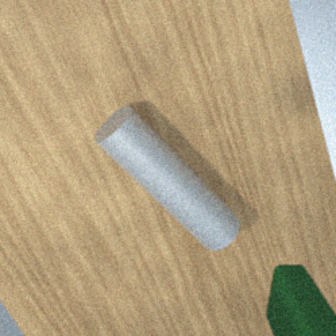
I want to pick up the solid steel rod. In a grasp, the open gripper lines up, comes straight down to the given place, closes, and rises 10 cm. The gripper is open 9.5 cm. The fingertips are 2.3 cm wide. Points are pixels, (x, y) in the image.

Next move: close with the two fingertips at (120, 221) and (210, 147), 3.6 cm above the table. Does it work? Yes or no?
No
